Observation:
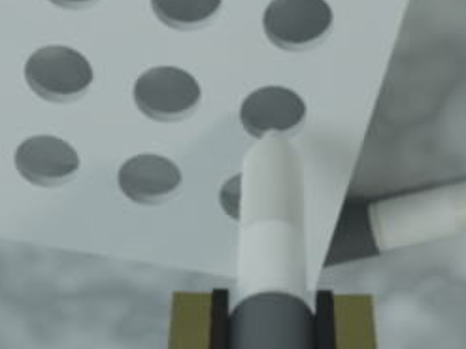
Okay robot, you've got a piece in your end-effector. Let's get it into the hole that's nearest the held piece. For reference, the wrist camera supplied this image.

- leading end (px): (273, 135)
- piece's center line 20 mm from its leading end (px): (272, 212)
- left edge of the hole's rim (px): (239, 114)
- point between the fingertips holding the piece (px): (271, 323)
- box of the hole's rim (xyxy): [239, 85, 306, 141]
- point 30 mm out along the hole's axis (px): (273, 229)
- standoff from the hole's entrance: 6.9 mm
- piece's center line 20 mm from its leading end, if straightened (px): (273, 212)
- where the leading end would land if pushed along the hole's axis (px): (273, 111)

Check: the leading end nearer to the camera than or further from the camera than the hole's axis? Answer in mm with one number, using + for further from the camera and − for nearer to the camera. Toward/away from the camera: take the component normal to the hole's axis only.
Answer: -0.7

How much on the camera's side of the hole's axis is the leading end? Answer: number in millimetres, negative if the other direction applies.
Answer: 0.7
